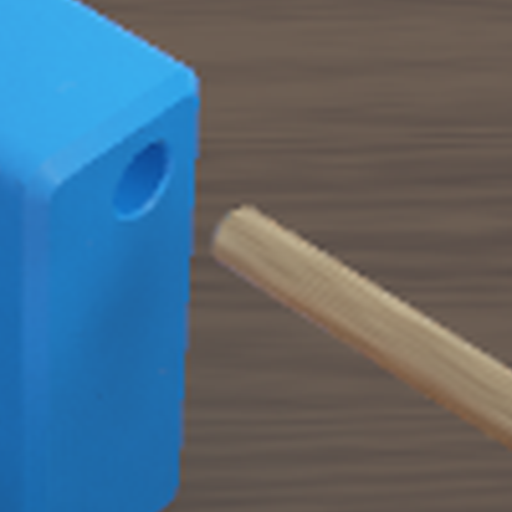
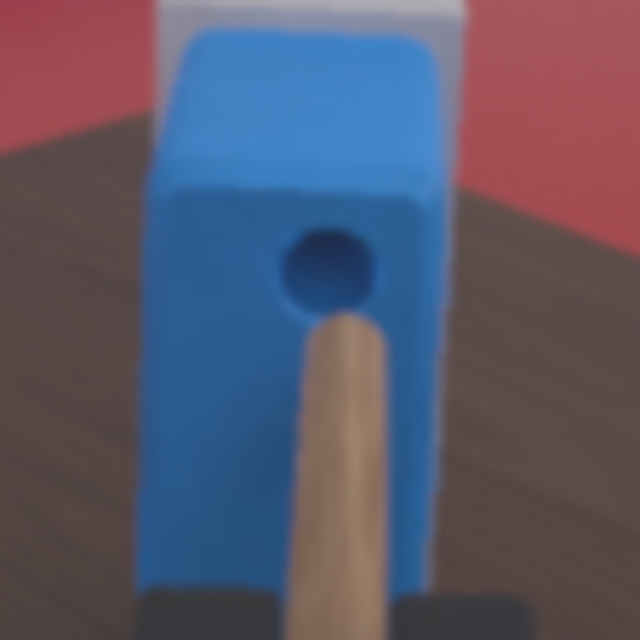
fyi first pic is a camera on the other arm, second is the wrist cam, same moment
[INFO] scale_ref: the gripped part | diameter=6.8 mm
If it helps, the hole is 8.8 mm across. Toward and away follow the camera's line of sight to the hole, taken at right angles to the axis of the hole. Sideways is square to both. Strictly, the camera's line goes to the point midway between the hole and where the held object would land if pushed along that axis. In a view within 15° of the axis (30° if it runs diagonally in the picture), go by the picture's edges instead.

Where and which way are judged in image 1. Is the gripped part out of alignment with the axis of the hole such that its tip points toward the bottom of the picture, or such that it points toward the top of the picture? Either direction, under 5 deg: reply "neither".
neither

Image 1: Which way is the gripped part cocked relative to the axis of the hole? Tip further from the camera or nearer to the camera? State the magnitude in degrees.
0 deg

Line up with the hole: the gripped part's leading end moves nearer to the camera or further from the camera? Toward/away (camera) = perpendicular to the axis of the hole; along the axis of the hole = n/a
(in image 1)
nearer

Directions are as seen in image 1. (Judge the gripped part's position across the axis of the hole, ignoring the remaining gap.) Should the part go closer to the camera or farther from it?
Closer
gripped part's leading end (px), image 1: [226, 229]
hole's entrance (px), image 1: [144, 181]
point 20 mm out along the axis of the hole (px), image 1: [284, 270]
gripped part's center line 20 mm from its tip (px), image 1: [370, 321]
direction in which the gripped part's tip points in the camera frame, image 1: [-0.76, -0.43, 0.49]
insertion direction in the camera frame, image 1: [-0.76, -0.43, 0.49]
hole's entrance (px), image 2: [327, 276]
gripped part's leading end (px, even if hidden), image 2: [345, 345]
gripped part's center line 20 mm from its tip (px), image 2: [341, 457]
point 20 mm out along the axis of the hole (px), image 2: [321, 377]
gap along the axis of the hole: 10.3 mm
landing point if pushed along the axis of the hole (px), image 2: [347, 295]
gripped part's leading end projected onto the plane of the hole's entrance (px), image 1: [155, 184]

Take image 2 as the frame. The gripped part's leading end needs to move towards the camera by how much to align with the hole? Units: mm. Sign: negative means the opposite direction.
1.7

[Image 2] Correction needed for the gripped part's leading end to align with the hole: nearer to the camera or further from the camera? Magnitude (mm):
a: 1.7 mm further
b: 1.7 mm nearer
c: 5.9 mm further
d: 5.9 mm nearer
b
